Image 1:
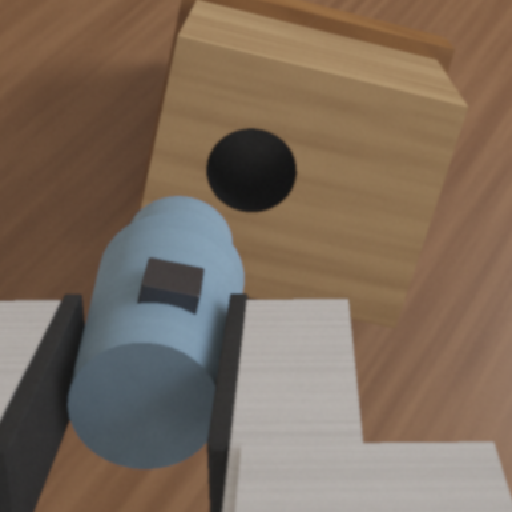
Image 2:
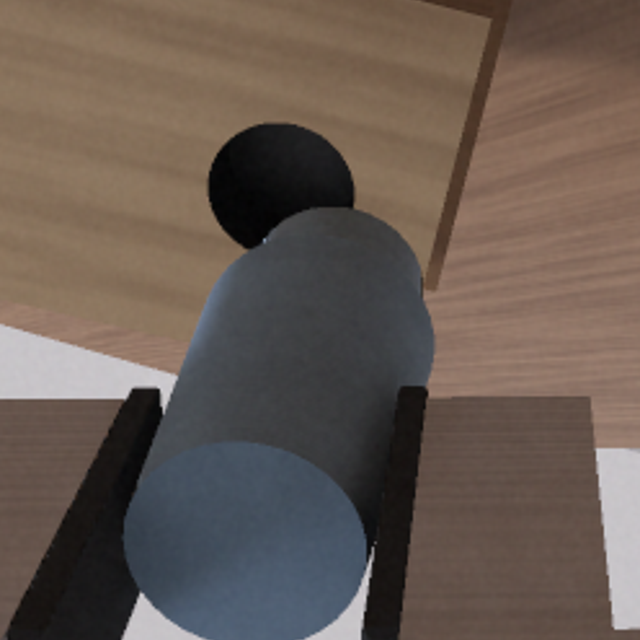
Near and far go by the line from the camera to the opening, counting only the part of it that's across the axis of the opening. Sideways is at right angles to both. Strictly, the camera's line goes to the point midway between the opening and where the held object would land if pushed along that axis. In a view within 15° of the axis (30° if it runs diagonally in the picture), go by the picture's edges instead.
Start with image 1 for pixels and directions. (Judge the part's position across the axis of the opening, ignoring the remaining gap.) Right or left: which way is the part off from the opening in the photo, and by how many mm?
Left, 8.9 mm
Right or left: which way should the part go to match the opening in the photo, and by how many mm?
Right, 8.9 mm
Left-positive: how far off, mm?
8.9 mm
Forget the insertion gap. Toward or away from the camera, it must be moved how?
Toward the camera
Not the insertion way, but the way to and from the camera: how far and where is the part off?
3.1 mm too far from the camera
